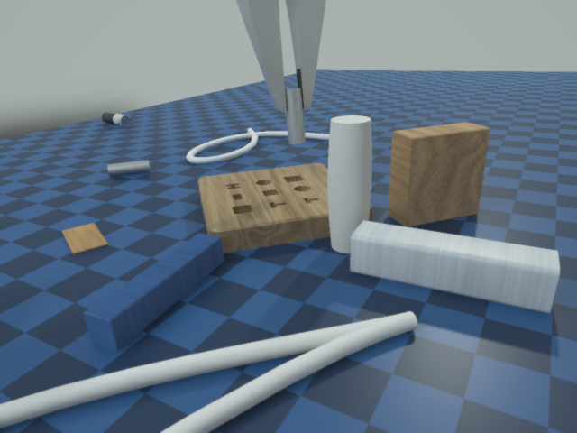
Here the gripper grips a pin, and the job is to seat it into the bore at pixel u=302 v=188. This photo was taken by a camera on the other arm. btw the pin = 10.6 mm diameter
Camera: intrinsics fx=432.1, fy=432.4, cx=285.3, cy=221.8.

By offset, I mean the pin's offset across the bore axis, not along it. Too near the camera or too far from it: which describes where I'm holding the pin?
Too far from it.
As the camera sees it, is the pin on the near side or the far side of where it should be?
the far side
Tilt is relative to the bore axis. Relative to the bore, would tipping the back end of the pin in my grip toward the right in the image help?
Yes
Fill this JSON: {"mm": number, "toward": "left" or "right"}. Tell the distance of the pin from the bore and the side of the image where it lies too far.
{"mm": 2, "toward": "left"}
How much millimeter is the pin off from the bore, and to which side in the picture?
2 mm to the left
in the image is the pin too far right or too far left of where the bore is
too far left
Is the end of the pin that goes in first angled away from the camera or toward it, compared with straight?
toward
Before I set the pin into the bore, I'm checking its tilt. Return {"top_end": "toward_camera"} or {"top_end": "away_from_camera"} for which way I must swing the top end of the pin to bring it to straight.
{"top_end": "toward_camera"}
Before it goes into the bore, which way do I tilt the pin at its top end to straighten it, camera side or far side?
Camera side
